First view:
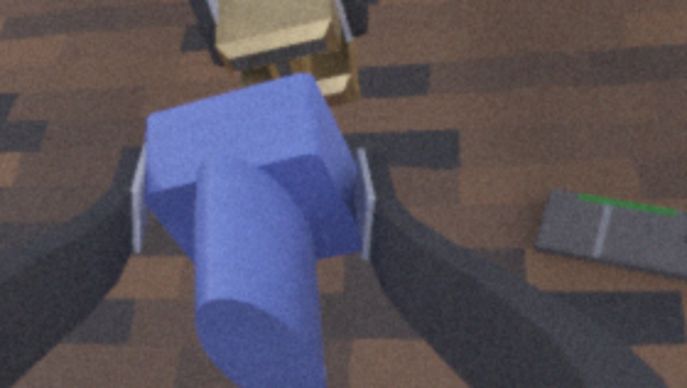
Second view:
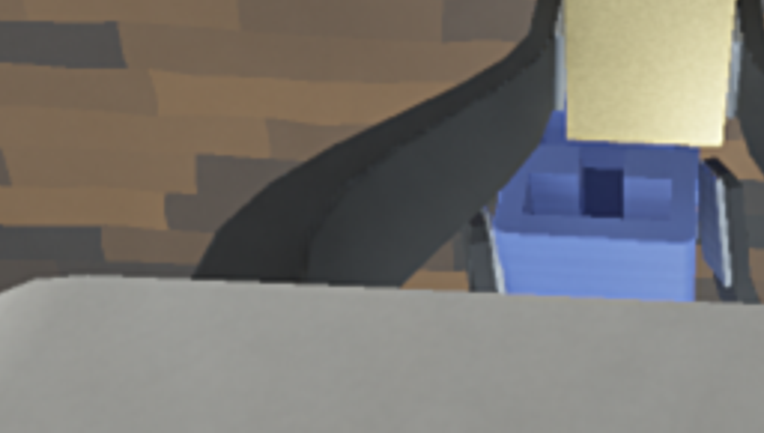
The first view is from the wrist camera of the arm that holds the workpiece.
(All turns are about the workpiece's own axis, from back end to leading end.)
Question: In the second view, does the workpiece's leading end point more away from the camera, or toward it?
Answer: toward
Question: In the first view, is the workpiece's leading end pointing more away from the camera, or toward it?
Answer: away
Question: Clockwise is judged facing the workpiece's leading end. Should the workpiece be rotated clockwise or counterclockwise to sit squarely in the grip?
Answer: counterclockwise
